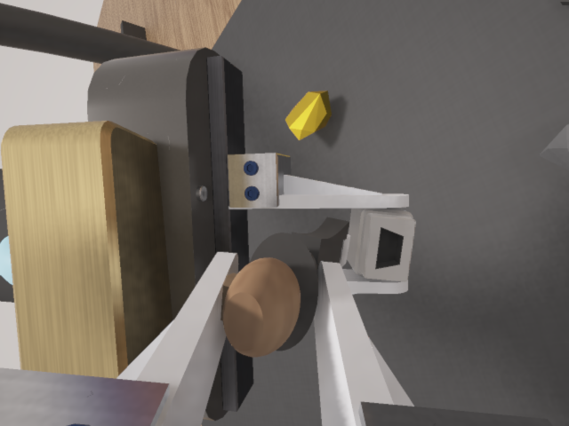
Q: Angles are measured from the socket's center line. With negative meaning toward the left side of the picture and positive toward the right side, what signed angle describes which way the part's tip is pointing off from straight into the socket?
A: +22°
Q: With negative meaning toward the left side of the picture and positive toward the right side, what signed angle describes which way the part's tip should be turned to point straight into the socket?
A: -22°
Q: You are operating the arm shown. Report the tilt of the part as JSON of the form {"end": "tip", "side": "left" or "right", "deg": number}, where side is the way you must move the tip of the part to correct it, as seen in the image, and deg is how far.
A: {"end": "tip", "side": "left", "deg": 22}
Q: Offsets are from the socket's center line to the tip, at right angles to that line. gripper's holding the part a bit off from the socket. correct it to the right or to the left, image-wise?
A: to the right
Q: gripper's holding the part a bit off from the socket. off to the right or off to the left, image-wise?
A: to the left
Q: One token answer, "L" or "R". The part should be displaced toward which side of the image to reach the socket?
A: R
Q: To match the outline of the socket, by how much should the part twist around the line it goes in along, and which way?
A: Anticlockwise, 3°.
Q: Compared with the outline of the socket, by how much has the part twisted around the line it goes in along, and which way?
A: Clockwise, 3°.
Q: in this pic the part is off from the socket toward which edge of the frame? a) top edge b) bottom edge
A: a
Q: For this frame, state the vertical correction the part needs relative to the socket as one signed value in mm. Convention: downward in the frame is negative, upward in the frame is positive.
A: -1.2 mm
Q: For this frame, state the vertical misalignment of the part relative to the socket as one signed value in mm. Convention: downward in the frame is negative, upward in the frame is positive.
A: +1.2 mm
